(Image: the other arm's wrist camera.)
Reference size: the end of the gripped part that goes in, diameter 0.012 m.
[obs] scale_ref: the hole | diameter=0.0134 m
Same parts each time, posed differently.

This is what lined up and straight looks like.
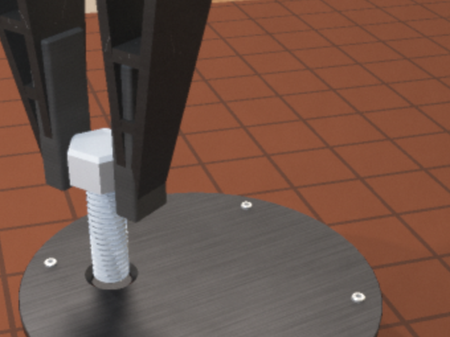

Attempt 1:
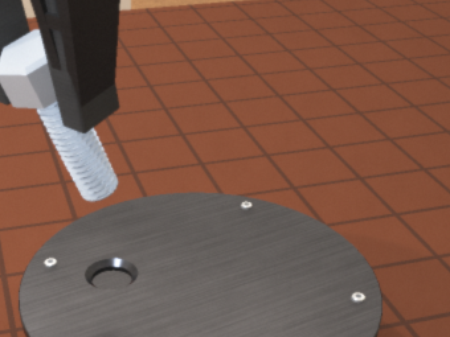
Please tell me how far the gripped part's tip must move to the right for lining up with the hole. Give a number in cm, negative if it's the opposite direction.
0.2
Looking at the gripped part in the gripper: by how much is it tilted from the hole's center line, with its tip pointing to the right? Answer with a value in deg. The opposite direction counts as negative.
19
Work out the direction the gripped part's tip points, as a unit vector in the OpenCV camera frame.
[0.30, 0.61, 0.73]

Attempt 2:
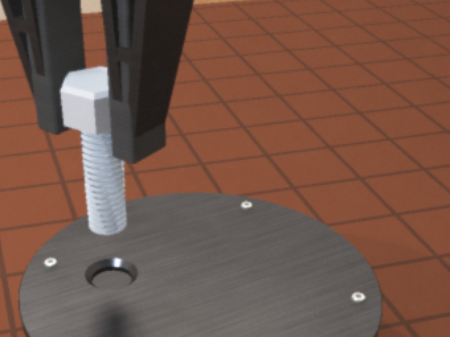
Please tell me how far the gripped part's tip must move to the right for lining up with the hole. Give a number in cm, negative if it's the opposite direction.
0.0
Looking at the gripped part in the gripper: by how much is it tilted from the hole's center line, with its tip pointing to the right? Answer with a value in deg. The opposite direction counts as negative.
0
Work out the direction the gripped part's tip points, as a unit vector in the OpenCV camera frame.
[-0.01, 0.75, 0.66]

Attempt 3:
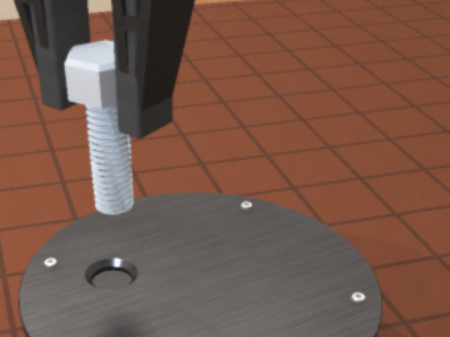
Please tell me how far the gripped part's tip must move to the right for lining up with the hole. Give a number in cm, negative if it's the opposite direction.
-0.2
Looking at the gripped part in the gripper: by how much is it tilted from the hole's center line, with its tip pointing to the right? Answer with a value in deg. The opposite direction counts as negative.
1
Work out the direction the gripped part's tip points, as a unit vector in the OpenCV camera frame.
[0.01, 0.76, 0.65]

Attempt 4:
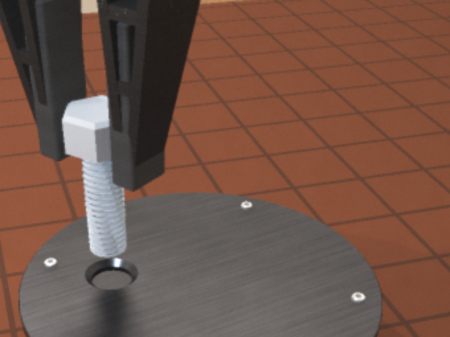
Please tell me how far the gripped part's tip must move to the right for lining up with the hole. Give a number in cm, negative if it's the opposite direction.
0.0
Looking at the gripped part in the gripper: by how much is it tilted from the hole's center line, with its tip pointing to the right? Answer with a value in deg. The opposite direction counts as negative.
0
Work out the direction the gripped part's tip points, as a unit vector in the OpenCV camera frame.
[0.00, 0.76, 0.66]

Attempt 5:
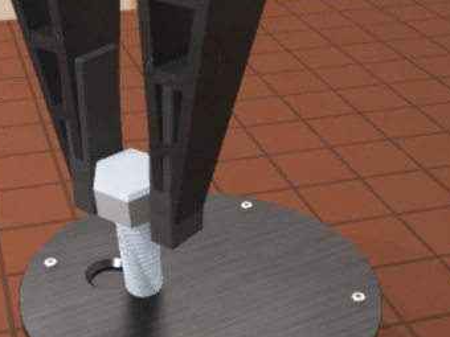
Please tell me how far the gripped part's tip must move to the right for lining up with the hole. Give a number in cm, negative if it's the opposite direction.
-1.0
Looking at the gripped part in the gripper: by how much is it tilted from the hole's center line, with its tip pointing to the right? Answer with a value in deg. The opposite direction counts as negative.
4
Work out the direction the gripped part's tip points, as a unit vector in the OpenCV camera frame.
[0.05, 0.59, 0.80]
